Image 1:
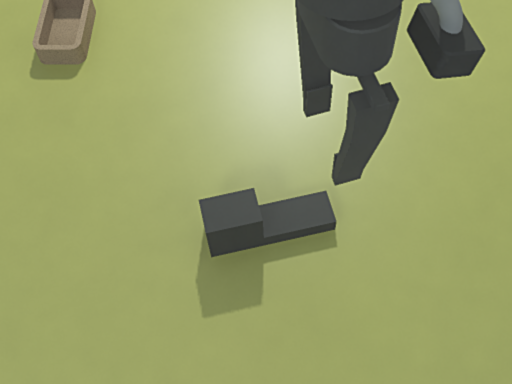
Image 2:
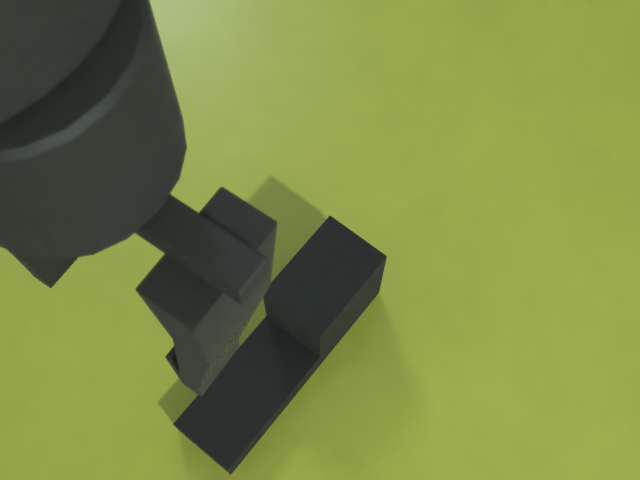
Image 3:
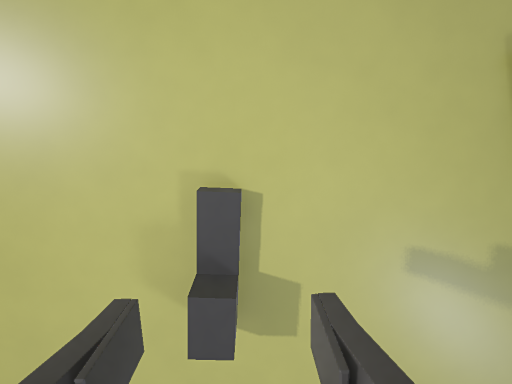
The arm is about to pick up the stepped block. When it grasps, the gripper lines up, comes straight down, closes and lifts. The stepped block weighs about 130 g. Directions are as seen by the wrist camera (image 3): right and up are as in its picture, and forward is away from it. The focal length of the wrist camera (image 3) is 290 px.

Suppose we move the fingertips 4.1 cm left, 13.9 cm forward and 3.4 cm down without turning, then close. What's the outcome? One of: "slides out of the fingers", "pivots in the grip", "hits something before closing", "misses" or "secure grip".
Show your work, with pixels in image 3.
Open fingertips: (158, 289) and (228, 287)
Their height above the table: 2.7 cm
Way in: a finger hits the stepped block at (225, 298).
Answer: hits something before closing

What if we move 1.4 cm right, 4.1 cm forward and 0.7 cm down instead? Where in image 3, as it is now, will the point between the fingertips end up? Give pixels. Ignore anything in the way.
(264, 299)
